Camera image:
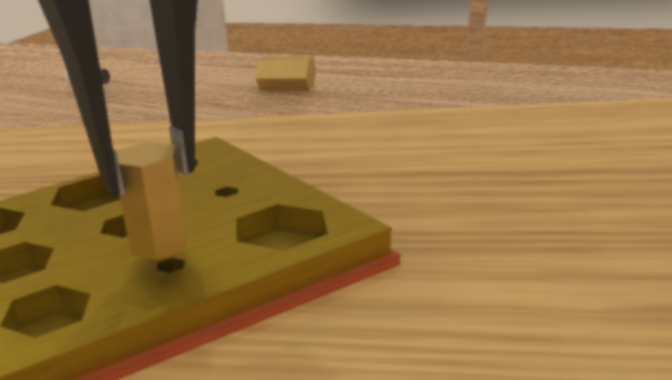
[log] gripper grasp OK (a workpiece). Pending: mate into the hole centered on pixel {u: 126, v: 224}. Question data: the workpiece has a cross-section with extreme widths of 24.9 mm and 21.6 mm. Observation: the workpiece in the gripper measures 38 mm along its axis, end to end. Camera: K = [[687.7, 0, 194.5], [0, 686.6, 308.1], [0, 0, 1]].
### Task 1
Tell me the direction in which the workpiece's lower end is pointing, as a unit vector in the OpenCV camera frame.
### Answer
[0.12, 0.83, 0.55]
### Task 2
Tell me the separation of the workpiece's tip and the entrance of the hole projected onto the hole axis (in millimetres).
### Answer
6.7
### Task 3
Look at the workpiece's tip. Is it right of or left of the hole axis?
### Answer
right
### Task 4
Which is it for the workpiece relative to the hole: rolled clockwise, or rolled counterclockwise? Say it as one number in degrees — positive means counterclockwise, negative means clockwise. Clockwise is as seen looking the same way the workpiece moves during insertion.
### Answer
0
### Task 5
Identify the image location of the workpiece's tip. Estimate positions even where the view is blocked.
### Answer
[159, 244]
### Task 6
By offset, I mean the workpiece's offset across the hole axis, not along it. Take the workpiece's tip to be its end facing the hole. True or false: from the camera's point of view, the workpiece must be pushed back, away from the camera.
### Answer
True
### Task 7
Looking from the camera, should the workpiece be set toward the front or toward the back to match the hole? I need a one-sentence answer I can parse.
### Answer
It should be set toward the back.
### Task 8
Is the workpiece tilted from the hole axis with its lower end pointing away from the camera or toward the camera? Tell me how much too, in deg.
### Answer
0 deg
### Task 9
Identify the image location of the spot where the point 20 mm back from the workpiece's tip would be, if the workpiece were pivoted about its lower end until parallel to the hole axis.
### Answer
[152, 198]
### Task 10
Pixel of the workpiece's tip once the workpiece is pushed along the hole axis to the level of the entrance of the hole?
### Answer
[162, 259]
